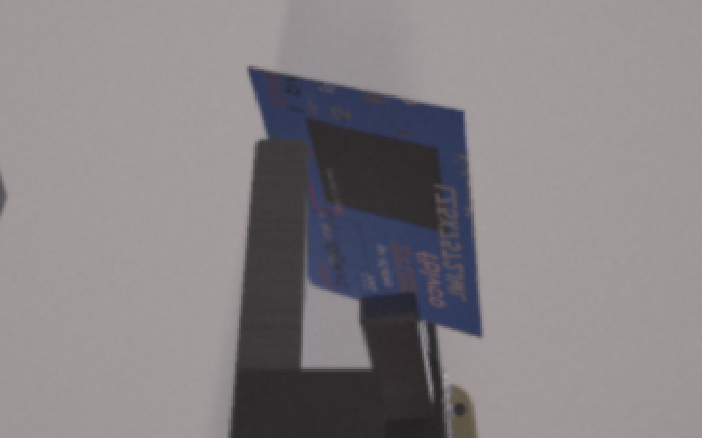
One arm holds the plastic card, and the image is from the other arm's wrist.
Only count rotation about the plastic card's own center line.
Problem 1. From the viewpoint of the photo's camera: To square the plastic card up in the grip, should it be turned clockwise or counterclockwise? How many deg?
counterclockwise, 26.5 degrees
